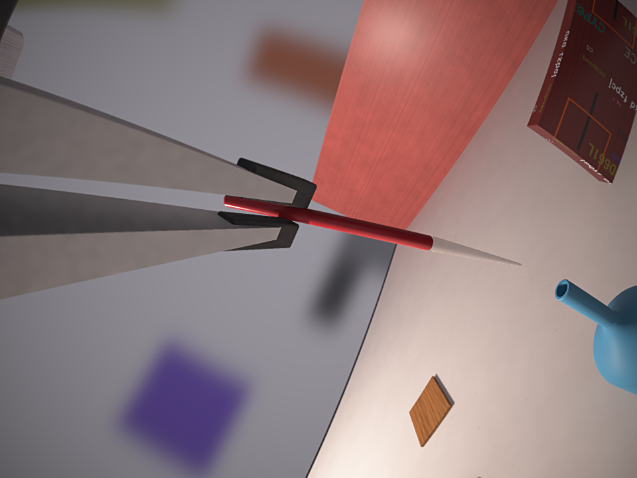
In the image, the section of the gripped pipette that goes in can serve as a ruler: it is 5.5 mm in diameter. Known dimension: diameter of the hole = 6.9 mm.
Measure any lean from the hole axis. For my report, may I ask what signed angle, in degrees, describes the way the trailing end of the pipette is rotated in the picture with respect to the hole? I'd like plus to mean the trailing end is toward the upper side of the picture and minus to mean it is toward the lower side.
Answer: -13°
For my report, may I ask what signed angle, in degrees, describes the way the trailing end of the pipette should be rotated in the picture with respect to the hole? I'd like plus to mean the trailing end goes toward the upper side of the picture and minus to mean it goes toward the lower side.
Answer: +13°
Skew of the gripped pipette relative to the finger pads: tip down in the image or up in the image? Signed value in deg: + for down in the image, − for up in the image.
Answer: -13
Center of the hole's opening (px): (561, 289)
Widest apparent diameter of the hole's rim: 16 px
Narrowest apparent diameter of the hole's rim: 10 px
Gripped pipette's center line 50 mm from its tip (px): (404, 237)
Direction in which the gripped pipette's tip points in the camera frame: [0.97, 0.22, -0.09]
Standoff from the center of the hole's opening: 25.7 mm
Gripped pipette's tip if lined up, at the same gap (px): (521, 265)
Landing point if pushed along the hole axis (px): (561, 288)
